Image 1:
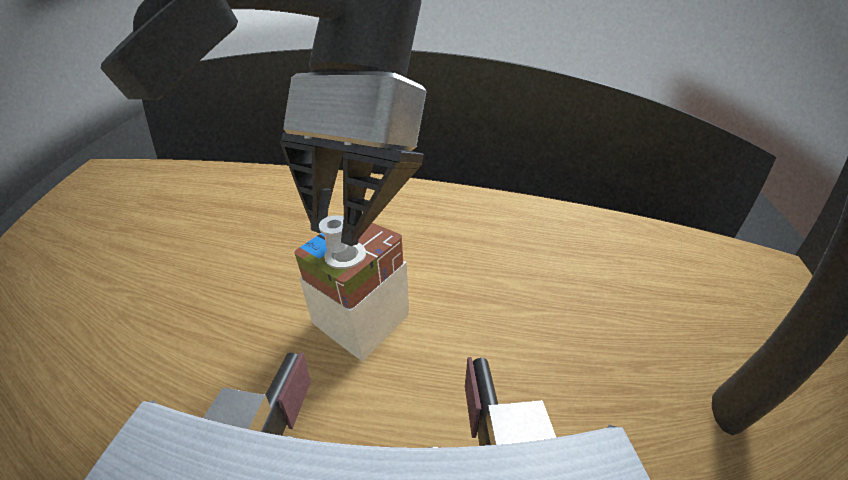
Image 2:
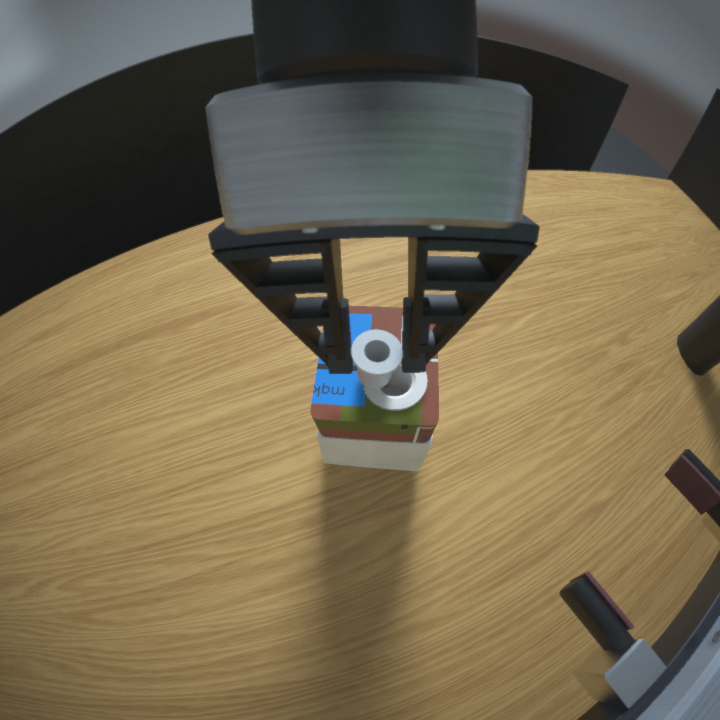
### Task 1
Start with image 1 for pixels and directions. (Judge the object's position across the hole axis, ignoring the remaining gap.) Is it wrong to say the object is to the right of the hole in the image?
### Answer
Yes
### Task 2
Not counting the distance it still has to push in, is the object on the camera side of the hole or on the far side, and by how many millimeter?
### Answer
On the far side, 8.0 mm.
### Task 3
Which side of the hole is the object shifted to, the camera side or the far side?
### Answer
The far side, 8.0 mm.
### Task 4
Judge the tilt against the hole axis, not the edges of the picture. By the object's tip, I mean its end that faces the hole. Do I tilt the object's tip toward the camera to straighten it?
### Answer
Yes.
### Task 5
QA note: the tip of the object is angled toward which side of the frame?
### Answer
Left
